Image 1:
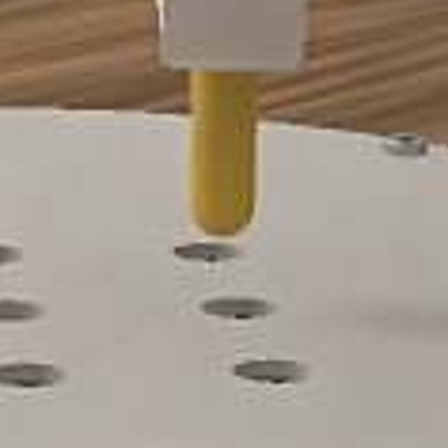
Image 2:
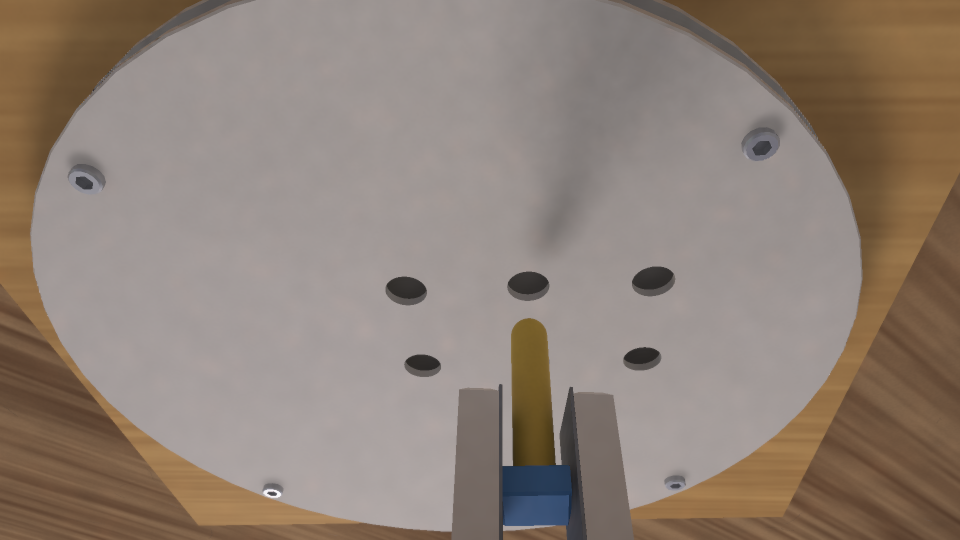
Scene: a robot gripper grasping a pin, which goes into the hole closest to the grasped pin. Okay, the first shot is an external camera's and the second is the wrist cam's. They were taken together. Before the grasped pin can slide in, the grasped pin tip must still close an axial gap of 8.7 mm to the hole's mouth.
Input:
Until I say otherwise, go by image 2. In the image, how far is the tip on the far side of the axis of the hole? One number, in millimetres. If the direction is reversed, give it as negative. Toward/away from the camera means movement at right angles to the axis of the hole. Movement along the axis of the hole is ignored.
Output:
+2.4

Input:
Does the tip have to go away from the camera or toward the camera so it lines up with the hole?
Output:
toward

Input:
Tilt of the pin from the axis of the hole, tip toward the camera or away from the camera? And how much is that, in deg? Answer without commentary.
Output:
0°
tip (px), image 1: (221, 236)
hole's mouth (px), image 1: (239, 307)
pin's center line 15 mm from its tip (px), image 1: (224, 113)
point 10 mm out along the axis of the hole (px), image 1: (242, 226)
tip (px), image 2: (528, 322)
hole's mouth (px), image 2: (528, 286)
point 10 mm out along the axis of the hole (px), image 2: (529, 320)
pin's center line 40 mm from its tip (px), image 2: (535, 494)
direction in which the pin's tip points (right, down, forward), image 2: [0.02, -0.70, 0.71]
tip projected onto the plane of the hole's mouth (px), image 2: (527, 293)
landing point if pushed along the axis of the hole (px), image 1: (219, 307)

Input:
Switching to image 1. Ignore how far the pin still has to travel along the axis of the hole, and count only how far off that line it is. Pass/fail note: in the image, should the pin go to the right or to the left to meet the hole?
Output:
To the right
